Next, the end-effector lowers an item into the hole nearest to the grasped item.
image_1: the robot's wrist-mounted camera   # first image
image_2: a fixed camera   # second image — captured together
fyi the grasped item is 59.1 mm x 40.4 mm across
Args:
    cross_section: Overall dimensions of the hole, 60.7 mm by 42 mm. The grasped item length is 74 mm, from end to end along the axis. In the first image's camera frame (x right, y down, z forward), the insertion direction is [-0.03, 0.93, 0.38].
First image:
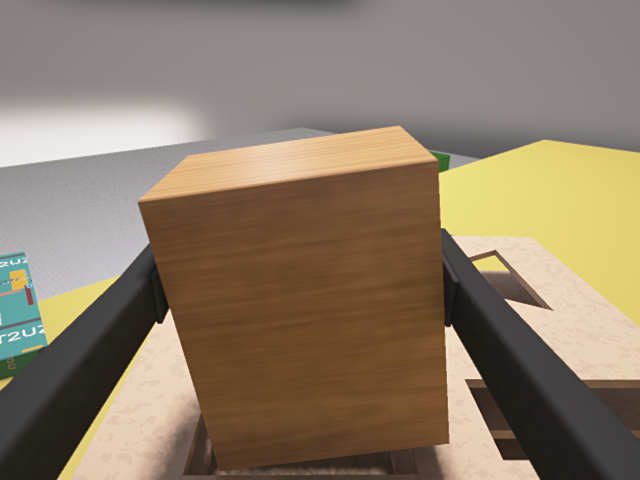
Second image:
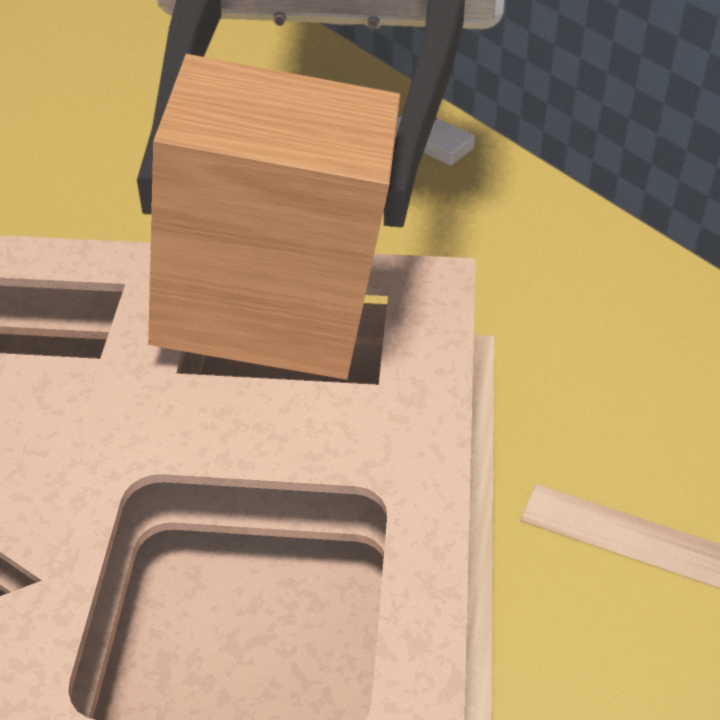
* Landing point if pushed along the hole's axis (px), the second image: (259, 327)
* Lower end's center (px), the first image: (330, 402)
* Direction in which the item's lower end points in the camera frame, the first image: [0.14, 0.91, 0.38]
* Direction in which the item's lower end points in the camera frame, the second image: [-0.15, 0.67, 0.72]
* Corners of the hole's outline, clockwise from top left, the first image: (213, 370), (391, 370), (418, 474), (182, 475)
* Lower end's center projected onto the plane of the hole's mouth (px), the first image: (329, 415)
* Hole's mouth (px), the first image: (302, 415)
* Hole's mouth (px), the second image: (286, 329)
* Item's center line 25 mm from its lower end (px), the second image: (266, 255)

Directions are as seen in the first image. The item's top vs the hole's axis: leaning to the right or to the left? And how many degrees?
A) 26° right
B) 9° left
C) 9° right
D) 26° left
B
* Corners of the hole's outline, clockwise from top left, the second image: (201, 278), (388, 288), (378, 384), (176, 373)
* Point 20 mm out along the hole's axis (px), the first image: (303, 359)

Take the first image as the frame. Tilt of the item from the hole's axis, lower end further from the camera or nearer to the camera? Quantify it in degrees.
Further, 1°

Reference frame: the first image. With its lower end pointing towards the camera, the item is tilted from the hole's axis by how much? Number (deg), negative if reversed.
-1
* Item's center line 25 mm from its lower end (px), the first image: (318, 331)

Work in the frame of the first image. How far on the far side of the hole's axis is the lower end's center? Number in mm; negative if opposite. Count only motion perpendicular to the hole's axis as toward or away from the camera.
0.1

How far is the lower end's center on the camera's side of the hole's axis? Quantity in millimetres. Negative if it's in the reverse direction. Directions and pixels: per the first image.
-0.1
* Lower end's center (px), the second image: (258, 315)
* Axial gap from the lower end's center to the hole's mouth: 5.1 mm

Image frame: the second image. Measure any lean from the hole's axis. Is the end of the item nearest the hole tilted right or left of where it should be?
left
